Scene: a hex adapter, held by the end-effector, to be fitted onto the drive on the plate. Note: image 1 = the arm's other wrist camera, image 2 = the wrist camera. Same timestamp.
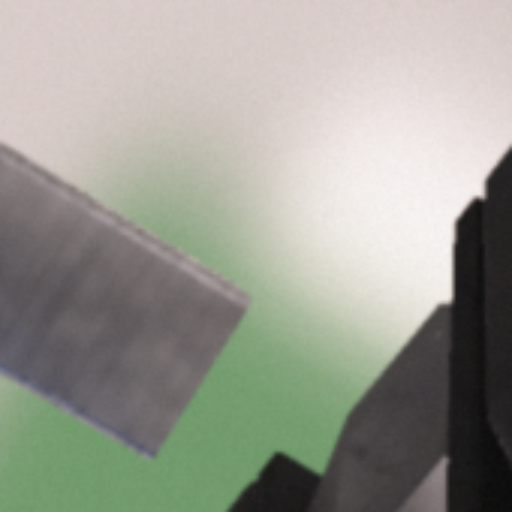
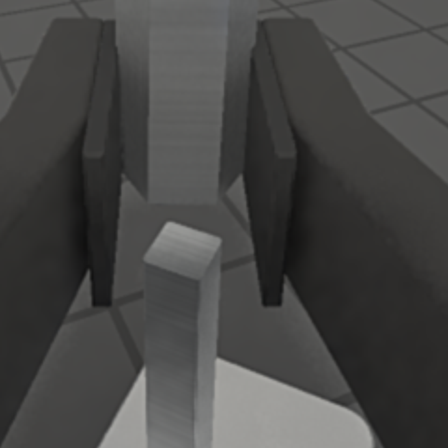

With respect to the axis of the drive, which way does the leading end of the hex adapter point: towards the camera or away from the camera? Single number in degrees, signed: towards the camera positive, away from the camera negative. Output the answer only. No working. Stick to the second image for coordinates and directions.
1.1

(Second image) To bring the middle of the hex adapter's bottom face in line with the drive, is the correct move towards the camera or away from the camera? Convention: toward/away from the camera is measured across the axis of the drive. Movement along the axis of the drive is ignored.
Towards

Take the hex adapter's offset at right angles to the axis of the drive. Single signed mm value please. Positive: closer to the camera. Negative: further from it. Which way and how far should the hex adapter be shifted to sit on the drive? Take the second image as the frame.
4.5

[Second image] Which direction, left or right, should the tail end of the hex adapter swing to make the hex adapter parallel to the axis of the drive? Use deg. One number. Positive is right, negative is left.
-1.0

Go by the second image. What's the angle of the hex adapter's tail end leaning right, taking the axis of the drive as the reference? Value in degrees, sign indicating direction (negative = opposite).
1.0

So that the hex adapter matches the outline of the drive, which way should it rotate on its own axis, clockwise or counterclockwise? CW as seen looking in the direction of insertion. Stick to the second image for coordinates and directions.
Clockwise

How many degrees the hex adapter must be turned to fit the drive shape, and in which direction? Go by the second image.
25.1° clockwise
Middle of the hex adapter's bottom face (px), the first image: (388, 431)
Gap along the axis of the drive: 11.8 mm
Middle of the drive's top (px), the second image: (182, 249)
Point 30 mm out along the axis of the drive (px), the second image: (185, 81)
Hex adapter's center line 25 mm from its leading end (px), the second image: (186, 20)
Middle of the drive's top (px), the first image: (193, 367)
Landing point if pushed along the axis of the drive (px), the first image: (208, 322)
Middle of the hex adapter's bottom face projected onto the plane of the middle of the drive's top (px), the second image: (180, 229)
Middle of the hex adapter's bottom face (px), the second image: (181, 169)

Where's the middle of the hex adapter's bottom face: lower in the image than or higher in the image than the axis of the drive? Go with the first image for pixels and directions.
Higher

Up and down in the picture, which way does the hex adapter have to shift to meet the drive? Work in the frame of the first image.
Down
